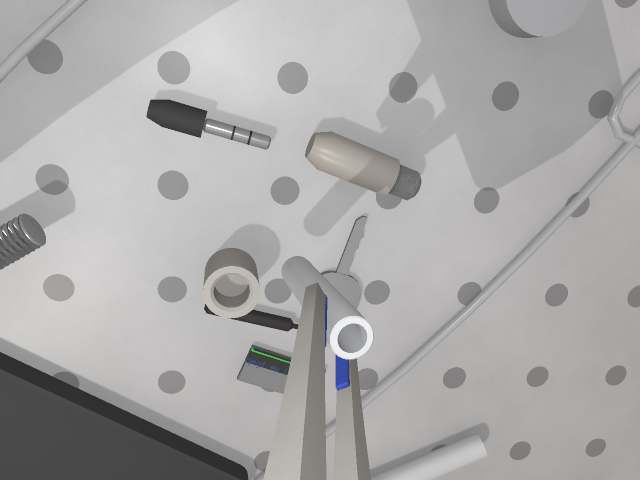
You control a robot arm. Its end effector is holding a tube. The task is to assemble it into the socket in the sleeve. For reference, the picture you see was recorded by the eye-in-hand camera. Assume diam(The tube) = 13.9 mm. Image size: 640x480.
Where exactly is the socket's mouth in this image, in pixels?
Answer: [231, 292]

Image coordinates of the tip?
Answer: [296, 271]

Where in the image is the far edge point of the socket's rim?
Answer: [235, 308]

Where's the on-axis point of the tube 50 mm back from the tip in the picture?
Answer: [323, 303]

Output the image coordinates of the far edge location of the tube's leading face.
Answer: [299, 285]

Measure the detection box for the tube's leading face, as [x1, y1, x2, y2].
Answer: [281, 256, 311, 286]

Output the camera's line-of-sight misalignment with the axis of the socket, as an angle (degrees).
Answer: 23°

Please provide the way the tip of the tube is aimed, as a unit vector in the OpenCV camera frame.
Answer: [-0.24, -0.18, 0.95]

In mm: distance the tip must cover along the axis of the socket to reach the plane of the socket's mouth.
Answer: 3.2 mm

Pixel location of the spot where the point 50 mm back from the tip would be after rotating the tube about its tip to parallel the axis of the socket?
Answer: [313, 321]

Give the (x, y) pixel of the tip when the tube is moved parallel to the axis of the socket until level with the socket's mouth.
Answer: [295, 268]

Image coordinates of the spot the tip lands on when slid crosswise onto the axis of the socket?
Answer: [231, 295]

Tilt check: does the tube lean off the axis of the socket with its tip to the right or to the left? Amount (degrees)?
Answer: Left, 5°

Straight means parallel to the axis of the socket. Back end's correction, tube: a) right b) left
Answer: b

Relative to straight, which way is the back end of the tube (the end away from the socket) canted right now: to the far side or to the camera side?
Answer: Camera side

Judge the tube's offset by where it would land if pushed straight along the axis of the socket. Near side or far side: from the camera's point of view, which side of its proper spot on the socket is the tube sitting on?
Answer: Near side

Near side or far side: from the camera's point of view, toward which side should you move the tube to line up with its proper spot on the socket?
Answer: Far side
